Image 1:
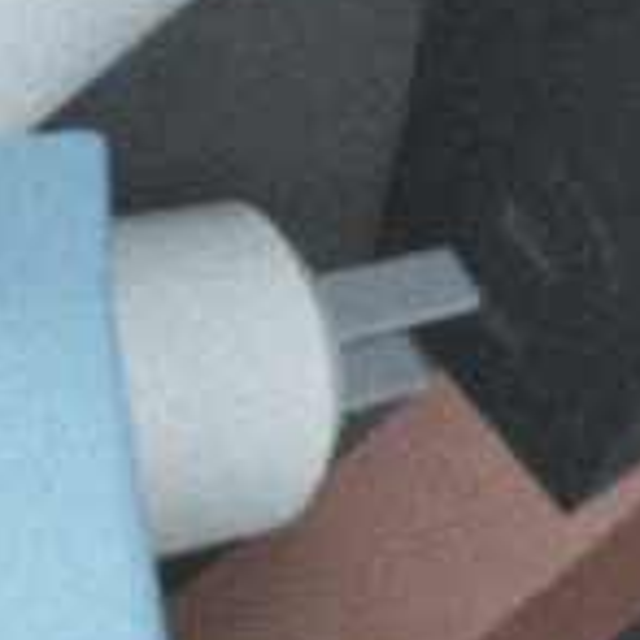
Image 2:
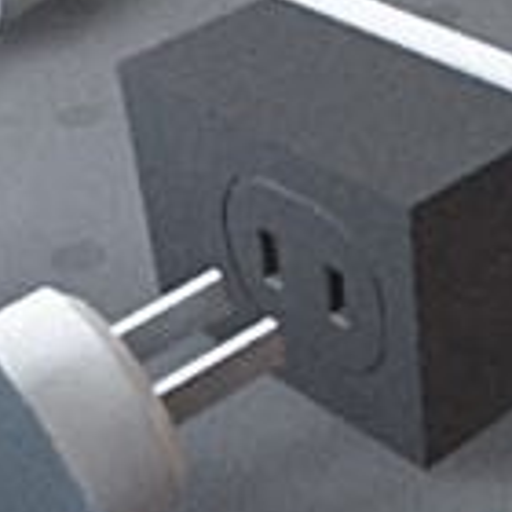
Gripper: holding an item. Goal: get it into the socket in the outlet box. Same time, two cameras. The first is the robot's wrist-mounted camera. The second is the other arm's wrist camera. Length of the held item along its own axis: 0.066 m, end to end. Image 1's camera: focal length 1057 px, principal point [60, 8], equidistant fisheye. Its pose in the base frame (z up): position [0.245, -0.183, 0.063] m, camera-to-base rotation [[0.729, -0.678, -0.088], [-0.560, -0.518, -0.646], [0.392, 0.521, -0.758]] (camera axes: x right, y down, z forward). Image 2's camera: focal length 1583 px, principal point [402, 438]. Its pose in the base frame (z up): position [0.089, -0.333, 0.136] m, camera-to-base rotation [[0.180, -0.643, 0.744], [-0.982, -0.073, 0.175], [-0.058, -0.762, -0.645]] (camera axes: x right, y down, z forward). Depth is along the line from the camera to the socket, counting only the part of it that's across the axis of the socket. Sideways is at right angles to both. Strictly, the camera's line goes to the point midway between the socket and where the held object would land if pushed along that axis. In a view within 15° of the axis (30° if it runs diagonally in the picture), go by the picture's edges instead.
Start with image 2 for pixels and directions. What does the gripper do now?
Tilt the item's back end 10.8 deg nearer to the camera, pivoting on its tip. Turn it 2.3 deg anticlockwise, as seen from its back end. Shift the item 0.9 mm toward the top of the picture. Then push it straight in.
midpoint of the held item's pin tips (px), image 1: [440, 319]
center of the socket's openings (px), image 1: [515, 281]
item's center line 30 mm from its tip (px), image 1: [150, 386]
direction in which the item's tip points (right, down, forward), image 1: [0.96, -0.07, 0.28]
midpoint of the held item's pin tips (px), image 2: [252, 314]
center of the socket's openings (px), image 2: [302, 276]
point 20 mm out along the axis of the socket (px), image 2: [179, 347]
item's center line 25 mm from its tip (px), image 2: [79, 414]
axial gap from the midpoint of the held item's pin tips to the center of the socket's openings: 9.2 mm
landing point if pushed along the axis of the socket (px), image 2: [307, 282]
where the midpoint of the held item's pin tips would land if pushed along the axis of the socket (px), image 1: [510, 283]
